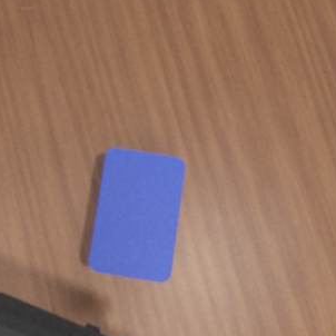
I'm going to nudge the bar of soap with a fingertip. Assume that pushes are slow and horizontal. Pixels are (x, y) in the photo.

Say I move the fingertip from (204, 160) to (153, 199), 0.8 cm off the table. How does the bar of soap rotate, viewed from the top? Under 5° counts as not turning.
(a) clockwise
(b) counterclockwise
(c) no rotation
b
